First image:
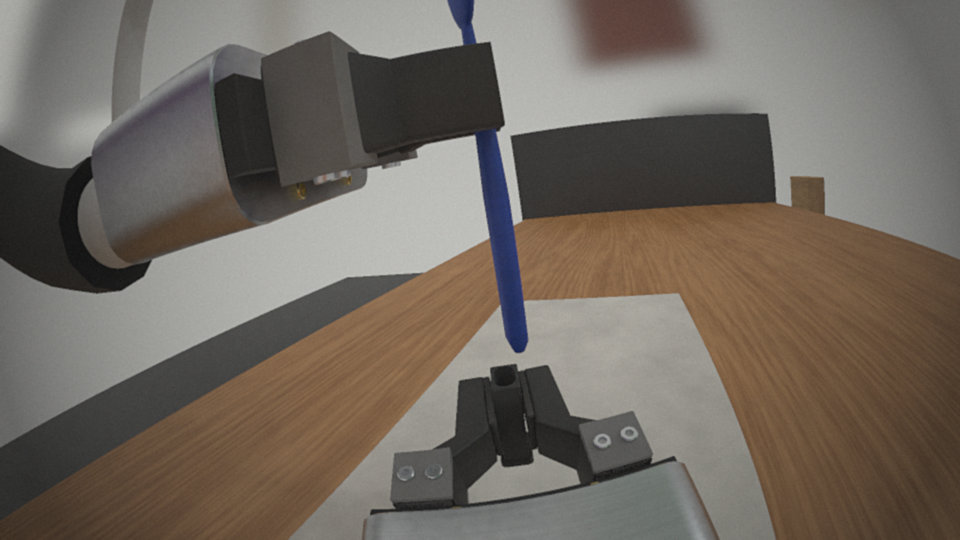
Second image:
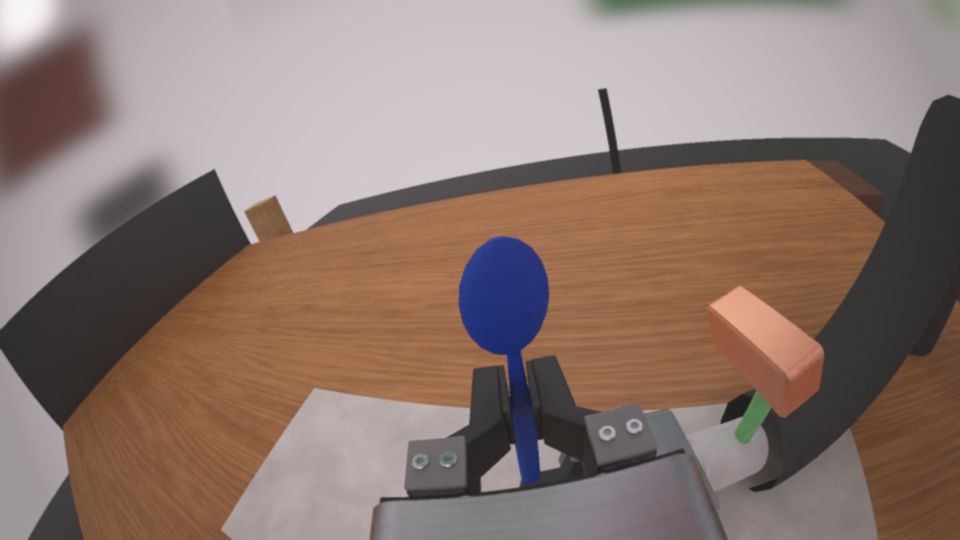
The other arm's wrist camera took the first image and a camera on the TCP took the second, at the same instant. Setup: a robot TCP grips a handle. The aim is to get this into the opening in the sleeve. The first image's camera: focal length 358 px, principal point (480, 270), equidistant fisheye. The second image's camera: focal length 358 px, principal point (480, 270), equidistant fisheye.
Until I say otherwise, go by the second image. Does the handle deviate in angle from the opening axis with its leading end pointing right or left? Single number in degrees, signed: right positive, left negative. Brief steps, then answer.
Leading end at (531, 480)
50 mm back along its center line: (524, 431)
If it were straight, that would be at (523, 431)
The difference has a component of 0.9 px right
At about 2.38 px/mm, that's 0.9 / 2.38 = 0.4 mm
Its rear end leans asin(0.4 / 50) = 0° that way
Final answer: 0
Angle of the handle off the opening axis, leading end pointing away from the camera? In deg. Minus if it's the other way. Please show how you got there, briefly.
Leading end at (531, 480)
50 mm back along its center line: (524, 431)
If it were straight, that would be at (523, 431)
The difference has a component of 0.0 px toward the camera
At about 1.93 px/mm, that's 0.0 / 1.93 = 0.0 mm
Its rear end leans asin(0.0 / 50) = 0° that way
Final answer: 0
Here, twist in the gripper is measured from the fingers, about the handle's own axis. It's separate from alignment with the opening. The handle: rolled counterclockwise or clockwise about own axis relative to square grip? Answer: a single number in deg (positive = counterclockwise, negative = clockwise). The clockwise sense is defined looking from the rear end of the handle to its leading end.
14
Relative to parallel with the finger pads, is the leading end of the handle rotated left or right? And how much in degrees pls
left, 1°
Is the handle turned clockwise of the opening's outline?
No.
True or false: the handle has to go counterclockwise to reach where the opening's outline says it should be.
False.
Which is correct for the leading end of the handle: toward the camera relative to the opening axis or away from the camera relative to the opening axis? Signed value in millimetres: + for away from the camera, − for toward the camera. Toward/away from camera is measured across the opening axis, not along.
5.9
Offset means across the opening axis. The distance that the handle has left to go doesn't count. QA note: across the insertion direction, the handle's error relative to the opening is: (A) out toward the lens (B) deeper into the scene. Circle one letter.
B
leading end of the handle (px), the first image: (518, 348)
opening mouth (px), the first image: (504, 376)
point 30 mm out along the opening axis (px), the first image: (491, 296)
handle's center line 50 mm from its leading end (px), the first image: (495, 194)
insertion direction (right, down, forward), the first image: [0.16, 0.93, 0.32]
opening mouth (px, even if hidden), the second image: (535, 496)
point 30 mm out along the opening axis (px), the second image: (531, 473)
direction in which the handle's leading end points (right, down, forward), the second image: [0.16, 0.85, 0.51]
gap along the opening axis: 9.8 mm
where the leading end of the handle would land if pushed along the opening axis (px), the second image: (532, 487)
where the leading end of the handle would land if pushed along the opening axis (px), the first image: (521, 372)
